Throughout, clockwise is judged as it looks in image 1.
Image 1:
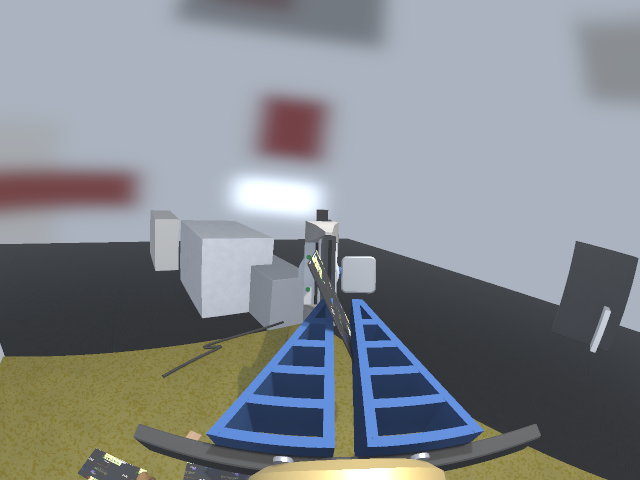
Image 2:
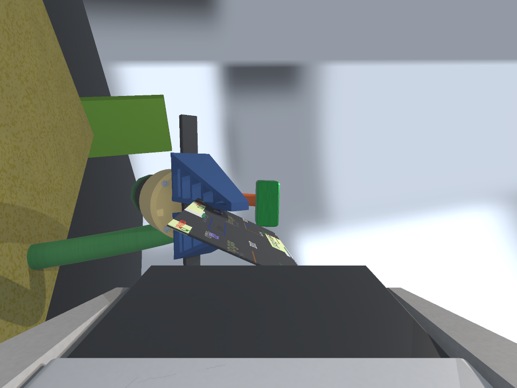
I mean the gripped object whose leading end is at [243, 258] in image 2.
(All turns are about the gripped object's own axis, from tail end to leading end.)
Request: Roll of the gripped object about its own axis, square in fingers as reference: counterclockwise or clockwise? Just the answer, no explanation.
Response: counterclockwise
